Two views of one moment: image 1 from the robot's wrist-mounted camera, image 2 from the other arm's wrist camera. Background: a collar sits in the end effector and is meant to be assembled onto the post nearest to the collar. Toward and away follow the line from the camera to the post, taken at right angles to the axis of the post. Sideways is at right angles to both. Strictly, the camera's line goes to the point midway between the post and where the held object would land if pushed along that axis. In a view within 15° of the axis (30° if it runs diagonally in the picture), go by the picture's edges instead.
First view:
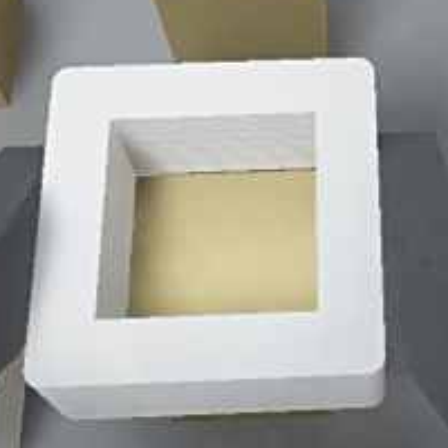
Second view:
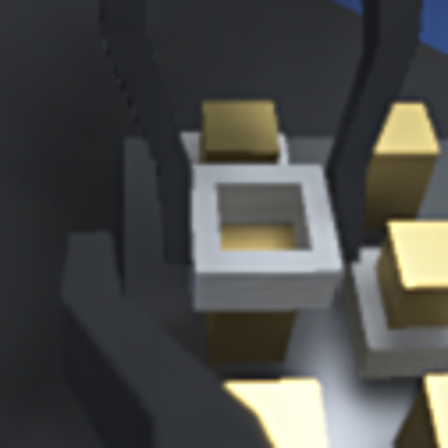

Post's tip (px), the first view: [225, 260]
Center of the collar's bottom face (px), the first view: [227, 259]
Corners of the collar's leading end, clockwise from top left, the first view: [85, 127], [374, 116], [385, 406], [60, 420]
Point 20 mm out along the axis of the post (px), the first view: [205, 205]
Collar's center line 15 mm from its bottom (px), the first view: [212, 219]
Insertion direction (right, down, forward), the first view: [-0.01, 0.46, 0.89]
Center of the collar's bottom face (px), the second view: [256, 254]
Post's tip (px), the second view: [256, 255]
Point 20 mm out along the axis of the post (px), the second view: [264, 211]
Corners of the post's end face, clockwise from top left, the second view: [212, 223], [292, 223], [303, 288], [218, 289]
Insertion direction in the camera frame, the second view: [-0.02, 0.68, 0.73]
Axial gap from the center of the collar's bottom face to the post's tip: 0.2 mm
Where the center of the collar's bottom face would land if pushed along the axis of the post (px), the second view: [256, 255]
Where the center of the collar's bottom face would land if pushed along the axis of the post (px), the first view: [227, 259]
